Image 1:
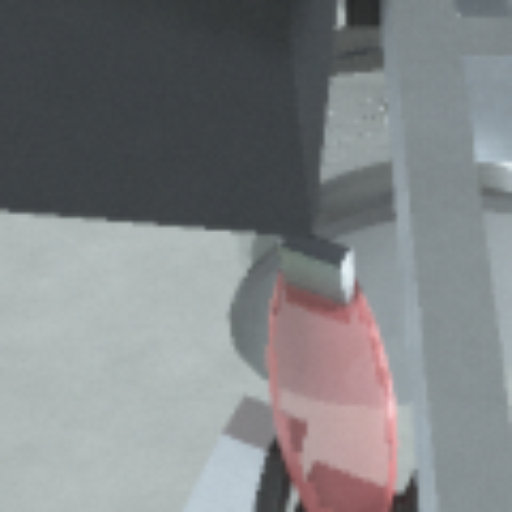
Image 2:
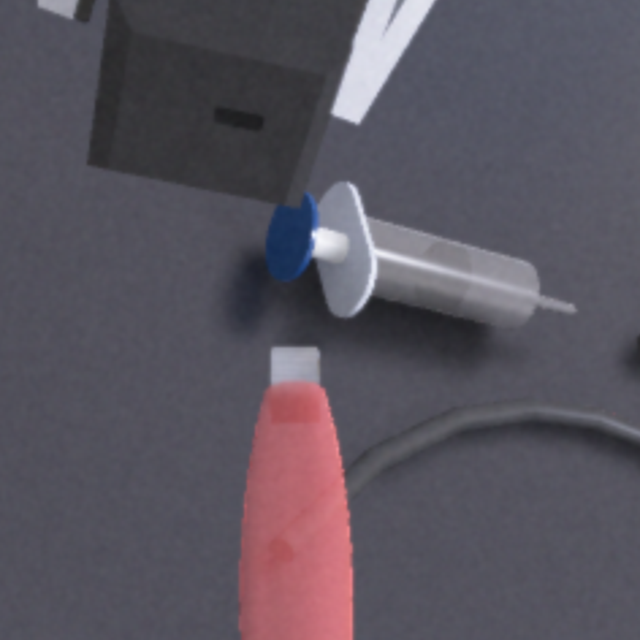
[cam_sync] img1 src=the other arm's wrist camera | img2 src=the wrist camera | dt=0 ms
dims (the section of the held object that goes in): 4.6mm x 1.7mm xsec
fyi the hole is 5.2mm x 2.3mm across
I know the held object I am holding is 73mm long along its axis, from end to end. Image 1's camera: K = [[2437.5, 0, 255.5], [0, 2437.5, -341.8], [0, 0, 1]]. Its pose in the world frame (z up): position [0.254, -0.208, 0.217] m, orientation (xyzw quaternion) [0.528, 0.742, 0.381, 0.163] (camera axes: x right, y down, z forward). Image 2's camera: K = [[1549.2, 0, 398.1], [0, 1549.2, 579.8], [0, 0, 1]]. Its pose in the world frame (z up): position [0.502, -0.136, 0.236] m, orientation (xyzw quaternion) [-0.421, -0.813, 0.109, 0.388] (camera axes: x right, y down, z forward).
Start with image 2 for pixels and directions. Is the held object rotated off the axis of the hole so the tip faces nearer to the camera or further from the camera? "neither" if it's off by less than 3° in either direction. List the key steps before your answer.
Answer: If it were straight, the held object would be seen about 52° from end-on
It's seen about 47° from end-on
Its back end leans 52 - 47 = 5° nearer to the camera, so its tip points further from the camera
Final answer: further
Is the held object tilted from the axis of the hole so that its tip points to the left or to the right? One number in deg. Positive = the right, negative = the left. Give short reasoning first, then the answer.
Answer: Tip at [294, 352]
30 mm back along its center line: [296, 608]
If it were straight, that would be at [283, 622]
The difference has a component of 11.1 px to the right
At about 11.43 px/mm, that's 11.1 / 11.43 = 1.0 mm
Its back end leans asin(1.0 / 30) = 2° that way, so its tip points to the left
Final answer: -2
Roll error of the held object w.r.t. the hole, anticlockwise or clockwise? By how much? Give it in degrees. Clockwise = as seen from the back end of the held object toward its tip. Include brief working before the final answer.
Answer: Across its tip, its midline runs from [271, 353] to [318, 352]
Matched to the hole, that would run from [271, 349] to [317, 356]
So it's rolled about 16° anticlockwise
Final answer: 16° anticlockwise
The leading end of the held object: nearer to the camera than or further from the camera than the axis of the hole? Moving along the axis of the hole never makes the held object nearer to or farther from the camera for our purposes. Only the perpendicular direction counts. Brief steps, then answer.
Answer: Image 2: tip at [294, 352], hole at [238, 119]
Image 1: tip at [315, 247], hole at [164, 63]
Let g be the gap along the axis, d the offset away from image 2's camera, and s the offset to the right in image 2
s ≈ 6.9 mm
In image 2 it looks 21.3 mm out along the axis: 0.69 g + 0.72 d - 0.02 s = 21.3
In image 1 it looks 14.0 mm out along the axis: 0.45 g - 0.78 d + 0.43 s = 14.0
Solving: g = 28.6 mm, d = 2.4 mm
Final answer: further
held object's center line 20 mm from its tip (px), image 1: [329, 374]
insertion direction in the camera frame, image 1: [-0.06, -0.58, -0.81]
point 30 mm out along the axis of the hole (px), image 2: [222, 344]
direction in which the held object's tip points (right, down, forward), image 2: [-0.04, -0.82, 0.56]
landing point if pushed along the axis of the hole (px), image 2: [303, 140]
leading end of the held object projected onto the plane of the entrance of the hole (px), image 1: [292, 56]
